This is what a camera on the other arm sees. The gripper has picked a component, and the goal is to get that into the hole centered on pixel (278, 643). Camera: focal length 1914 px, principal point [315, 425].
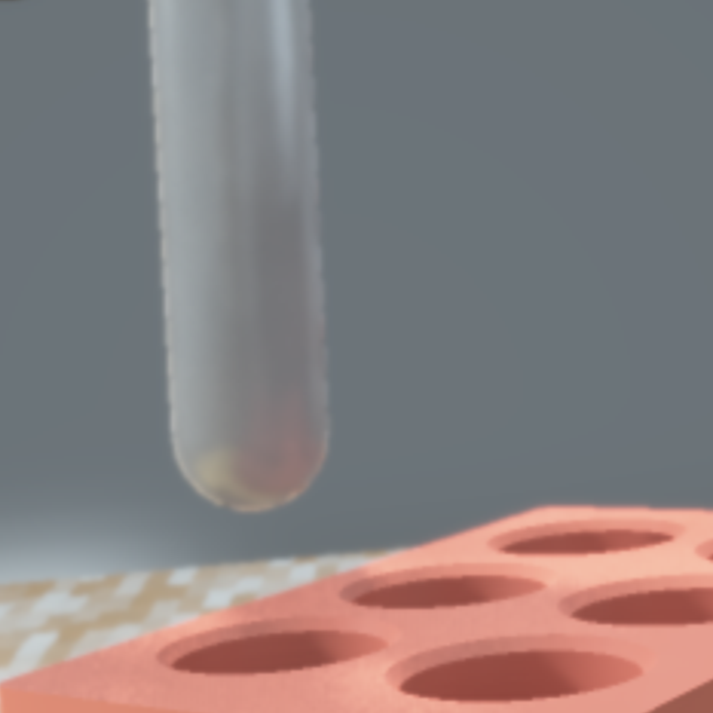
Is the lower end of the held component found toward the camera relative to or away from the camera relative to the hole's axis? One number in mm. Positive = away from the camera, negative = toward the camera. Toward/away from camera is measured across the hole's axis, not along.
63.9
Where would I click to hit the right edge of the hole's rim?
[387, 632]
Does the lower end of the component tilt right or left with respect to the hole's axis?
left
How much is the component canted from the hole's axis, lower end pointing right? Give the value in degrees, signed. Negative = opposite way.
-3
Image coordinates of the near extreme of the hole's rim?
[281, 668]
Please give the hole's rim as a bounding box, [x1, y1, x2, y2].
[169, 618, 388, 671]
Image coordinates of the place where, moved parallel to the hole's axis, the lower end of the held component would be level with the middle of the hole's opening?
[259, 560]
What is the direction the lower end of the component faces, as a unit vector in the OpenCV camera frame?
[0.05, 0.99, 0.09]
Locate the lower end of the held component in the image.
[254, 508]
